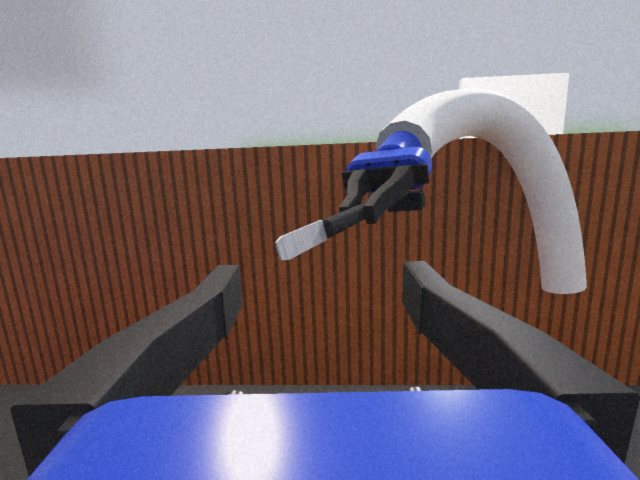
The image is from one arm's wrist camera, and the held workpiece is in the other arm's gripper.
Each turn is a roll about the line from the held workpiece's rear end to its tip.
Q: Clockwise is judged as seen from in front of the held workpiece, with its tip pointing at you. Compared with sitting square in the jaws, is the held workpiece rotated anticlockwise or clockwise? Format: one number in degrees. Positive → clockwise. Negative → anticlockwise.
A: -10
